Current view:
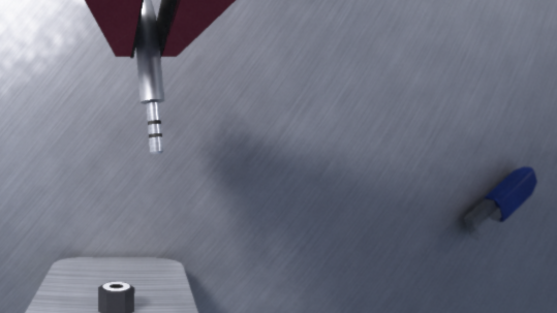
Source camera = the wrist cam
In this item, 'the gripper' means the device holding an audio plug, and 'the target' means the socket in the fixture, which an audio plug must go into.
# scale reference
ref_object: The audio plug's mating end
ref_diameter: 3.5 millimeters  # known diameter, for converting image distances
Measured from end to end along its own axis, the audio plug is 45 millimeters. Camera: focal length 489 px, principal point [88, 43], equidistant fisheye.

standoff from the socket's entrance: 37.6 mm
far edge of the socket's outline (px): [116, 284]
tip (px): [156, 153]
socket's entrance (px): [116, 286]
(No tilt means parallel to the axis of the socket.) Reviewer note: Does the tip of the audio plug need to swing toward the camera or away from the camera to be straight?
The tip needs to swing 10.3° away from the camera.
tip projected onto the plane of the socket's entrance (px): [154, 289]
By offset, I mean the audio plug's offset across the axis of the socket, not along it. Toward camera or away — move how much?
2.4 mm away from the camera.
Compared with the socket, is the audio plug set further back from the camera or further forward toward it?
Further forward
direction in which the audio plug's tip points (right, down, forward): [0.05, 0.94, -0.32]
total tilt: 11.0 degrees
